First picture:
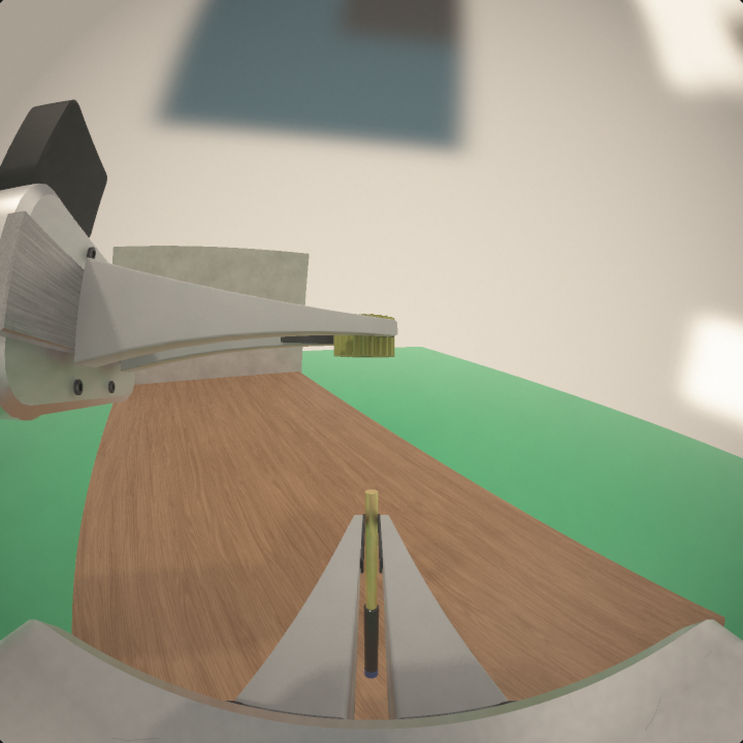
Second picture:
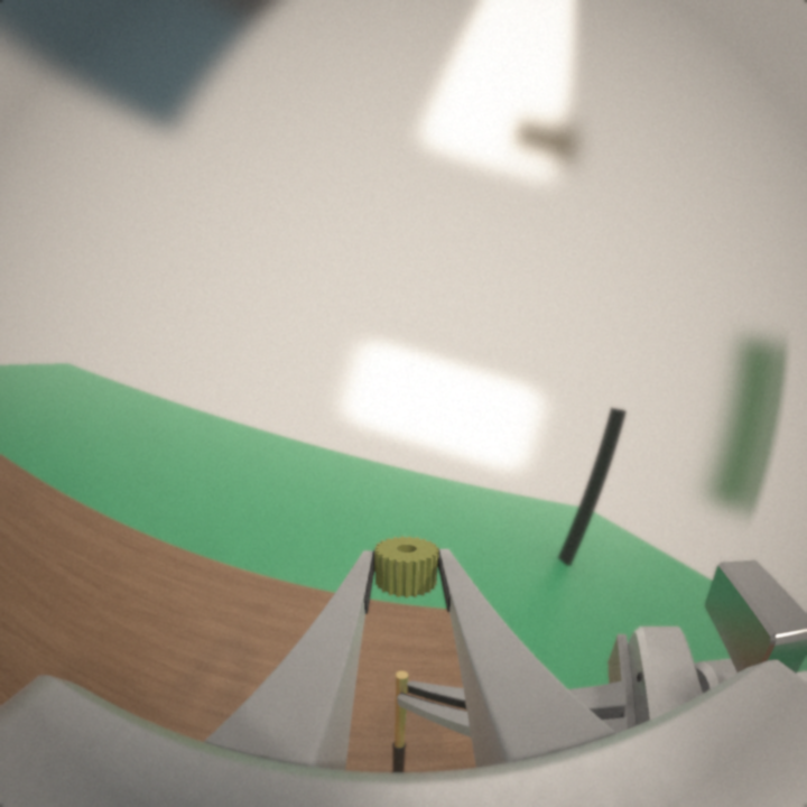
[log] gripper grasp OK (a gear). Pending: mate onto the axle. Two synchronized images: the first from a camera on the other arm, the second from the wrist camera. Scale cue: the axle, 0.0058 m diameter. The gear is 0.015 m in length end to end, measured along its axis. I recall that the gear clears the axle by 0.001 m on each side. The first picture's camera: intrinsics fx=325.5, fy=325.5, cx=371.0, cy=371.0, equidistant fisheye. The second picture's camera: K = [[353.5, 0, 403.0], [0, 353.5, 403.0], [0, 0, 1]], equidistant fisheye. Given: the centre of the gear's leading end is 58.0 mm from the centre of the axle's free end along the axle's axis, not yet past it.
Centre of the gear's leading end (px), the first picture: [364, 356]
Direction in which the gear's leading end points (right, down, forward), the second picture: [-0.03, 1.00, 0.02]
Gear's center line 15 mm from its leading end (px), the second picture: [406, 549]
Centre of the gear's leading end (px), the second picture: [405, 582]
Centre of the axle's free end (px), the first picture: [371, 491]
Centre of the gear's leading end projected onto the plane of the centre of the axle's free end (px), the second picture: [402, 679]
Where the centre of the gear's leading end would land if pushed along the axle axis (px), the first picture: [364, 493]
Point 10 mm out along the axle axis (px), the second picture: [402, 661]
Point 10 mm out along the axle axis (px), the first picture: [371, 470]
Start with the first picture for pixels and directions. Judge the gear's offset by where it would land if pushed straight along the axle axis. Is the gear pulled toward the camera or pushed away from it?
pulled
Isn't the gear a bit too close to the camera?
Yes
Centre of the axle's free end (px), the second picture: [402, 674]
